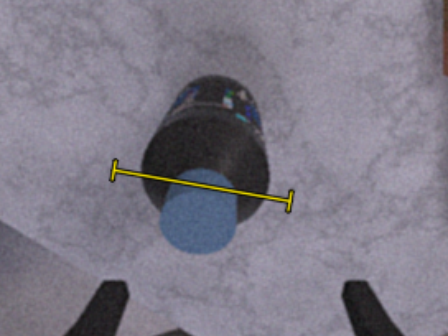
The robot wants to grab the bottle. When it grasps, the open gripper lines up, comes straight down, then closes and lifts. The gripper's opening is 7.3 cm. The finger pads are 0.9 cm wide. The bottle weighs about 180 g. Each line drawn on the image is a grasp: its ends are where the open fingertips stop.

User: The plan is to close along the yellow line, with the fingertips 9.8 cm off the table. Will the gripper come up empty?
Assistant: No.
